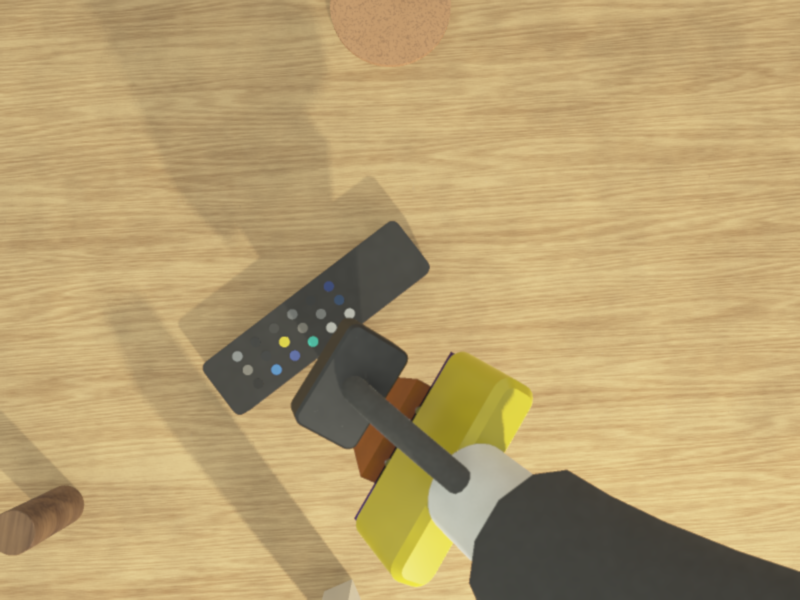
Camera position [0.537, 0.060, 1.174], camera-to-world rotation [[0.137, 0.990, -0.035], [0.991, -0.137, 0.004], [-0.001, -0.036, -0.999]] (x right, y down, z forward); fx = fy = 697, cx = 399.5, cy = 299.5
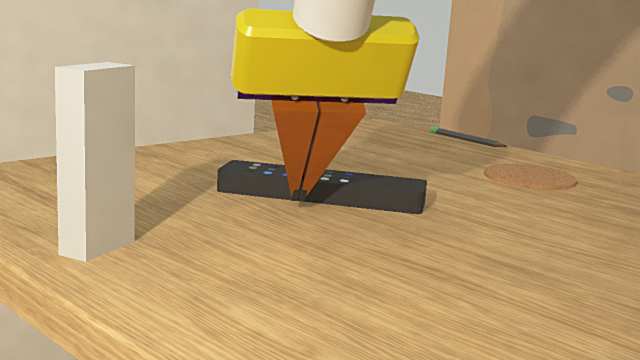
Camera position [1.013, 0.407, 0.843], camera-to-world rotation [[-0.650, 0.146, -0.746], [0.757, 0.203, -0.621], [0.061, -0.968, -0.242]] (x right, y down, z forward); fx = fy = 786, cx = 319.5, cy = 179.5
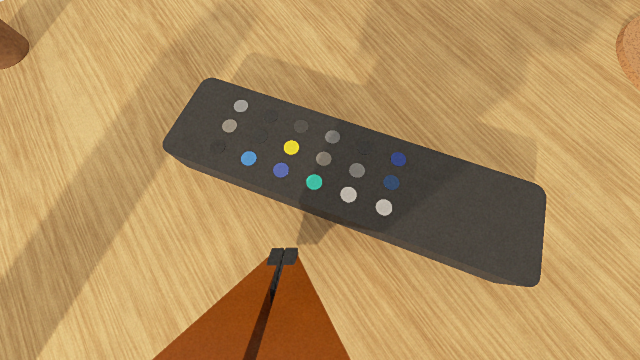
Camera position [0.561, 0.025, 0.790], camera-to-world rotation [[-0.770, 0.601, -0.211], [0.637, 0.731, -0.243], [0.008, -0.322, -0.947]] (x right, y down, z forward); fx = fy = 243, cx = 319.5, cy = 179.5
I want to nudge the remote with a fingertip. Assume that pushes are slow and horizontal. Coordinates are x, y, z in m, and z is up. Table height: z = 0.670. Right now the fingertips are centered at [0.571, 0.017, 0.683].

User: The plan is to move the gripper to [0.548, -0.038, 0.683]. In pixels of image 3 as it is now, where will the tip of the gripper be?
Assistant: [256, 141]

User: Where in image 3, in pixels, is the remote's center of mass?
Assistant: [346, 174]

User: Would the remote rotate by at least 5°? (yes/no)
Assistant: yes
